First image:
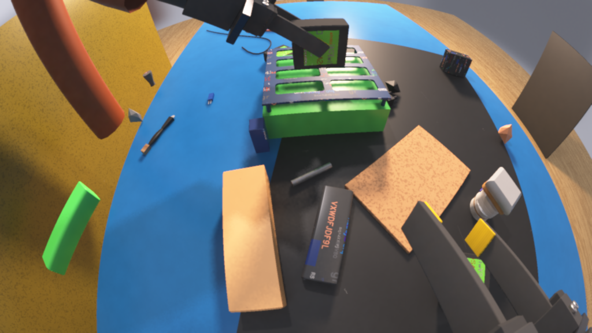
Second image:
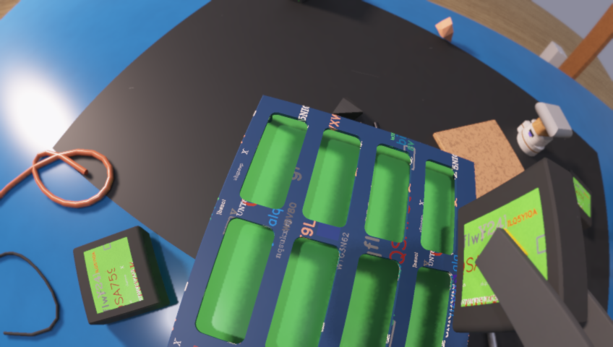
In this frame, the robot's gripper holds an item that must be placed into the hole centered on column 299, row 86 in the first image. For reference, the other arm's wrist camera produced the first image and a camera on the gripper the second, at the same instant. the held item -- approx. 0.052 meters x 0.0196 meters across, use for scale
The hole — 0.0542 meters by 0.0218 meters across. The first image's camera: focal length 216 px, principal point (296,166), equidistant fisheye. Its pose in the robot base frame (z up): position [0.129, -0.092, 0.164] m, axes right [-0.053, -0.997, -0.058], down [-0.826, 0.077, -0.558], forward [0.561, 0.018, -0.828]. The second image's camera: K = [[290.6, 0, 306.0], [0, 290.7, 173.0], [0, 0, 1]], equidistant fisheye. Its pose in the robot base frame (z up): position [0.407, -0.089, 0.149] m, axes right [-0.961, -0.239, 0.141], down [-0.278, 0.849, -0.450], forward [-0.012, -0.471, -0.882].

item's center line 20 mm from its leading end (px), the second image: (508,259)
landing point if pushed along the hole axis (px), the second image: (436,280)
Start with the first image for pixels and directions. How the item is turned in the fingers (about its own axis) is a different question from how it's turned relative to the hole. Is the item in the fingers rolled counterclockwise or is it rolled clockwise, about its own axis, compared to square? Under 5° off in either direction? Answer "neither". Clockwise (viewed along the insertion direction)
neither
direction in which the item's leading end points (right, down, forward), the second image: [-0.22, 0.42, 0.88]
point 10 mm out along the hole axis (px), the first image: (299,79)
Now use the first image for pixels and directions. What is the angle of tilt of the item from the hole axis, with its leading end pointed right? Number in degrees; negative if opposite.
0
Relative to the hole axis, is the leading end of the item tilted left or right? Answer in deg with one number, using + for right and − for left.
0
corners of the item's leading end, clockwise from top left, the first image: (293,60), (340,57), (344,66), (295,70)
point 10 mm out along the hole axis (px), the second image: (440,322)
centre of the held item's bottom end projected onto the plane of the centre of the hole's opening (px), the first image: (318,85)
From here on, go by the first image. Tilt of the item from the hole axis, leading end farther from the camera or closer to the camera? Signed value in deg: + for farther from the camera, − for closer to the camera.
+5
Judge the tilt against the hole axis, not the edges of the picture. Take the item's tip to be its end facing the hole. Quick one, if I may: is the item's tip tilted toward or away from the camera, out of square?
Away
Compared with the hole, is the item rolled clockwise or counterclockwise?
counterclockwise
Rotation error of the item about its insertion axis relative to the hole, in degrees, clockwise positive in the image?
-2
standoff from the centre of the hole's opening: 29 mm
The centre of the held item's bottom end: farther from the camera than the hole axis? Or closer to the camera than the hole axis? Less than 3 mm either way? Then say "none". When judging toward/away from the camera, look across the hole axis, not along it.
none
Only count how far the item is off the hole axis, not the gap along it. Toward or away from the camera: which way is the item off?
Away from the camera
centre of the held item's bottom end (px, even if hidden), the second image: (472,269)
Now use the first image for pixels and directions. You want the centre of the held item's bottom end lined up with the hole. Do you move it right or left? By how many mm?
21 mm left
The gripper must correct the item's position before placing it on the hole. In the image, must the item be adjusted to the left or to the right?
To the left
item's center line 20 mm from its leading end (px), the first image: (319,47)
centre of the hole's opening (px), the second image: (429,322)
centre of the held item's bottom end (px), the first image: (318,63)
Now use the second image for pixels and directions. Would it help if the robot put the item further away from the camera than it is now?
No
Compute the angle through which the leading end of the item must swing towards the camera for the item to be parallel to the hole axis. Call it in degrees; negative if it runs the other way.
-5
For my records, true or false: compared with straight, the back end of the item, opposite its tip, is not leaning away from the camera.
False
